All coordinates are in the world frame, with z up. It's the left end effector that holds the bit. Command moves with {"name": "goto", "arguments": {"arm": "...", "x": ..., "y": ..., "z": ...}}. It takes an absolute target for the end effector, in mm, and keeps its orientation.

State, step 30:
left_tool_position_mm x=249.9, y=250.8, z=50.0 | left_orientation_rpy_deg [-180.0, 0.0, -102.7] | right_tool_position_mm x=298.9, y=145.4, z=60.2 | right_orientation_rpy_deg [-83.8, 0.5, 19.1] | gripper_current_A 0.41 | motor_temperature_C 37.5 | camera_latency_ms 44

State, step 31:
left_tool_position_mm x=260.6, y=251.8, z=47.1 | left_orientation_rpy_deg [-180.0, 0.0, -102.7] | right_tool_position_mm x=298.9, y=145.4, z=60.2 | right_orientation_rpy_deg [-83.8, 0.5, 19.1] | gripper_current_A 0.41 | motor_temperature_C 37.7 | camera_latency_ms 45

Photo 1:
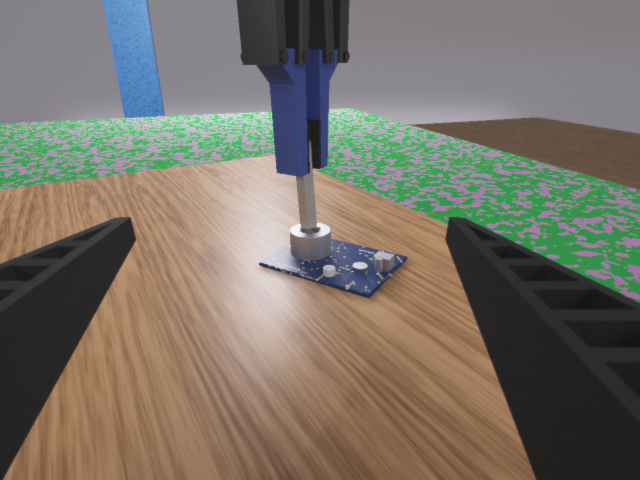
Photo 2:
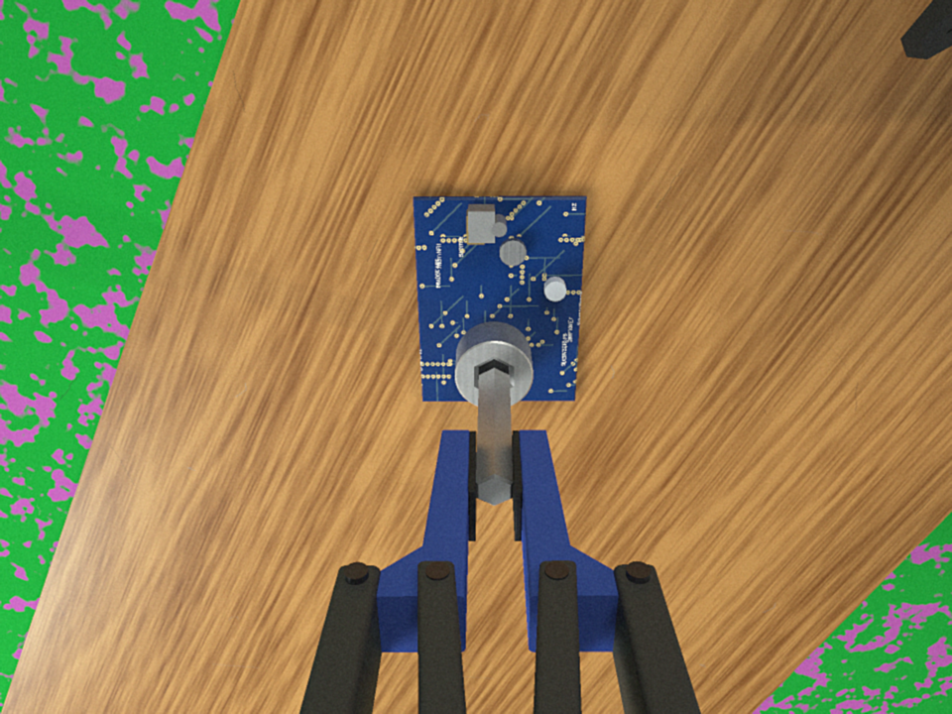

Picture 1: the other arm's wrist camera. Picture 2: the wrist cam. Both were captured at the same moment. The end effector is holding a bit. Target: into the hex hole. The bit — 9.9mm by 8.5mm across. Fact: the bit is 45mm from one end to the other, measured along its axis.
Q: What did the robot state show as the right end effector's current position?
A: x=298.9, y=145.4, z=60.2
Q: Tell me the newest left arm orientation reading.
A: [-180.0, 0.0, -102.7]
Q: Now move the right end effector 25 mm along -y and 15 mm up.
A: {"name": "goto", "arguments": {"arm": "right", "x": 298.9, "y": 120.4, "z": 75.2}}
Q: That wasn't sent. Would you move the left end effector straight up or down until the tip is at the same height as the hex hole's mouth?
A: {"name": "goto", "arguments": {"arm": "left", "x": 260.6, "y": 251.8, "z": 45.7}}
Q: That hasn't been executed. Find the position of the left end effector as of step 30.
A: x=249.9, y=250.8, z=50.0
